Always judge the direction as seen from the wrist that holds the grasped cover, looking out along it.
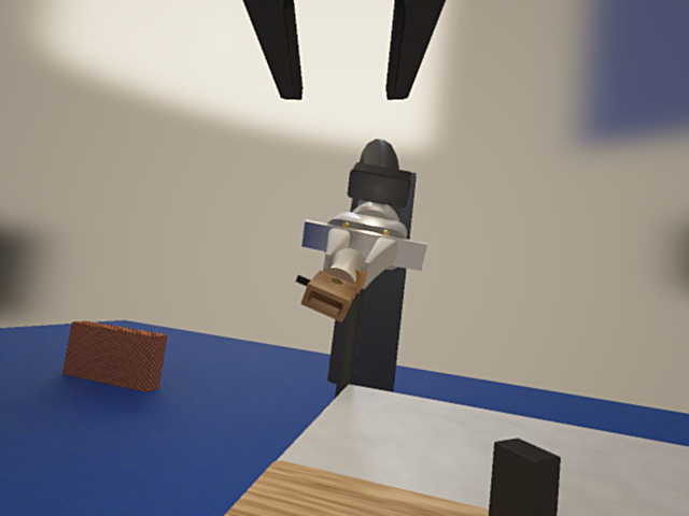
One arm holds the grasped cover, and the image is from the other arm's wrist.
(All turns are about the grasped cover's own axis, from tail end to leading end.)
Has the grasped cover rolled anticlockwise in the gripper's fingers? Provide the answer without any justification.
yes

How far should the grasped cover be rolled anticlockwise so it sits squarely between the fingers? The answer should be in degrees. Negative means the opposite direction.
-12
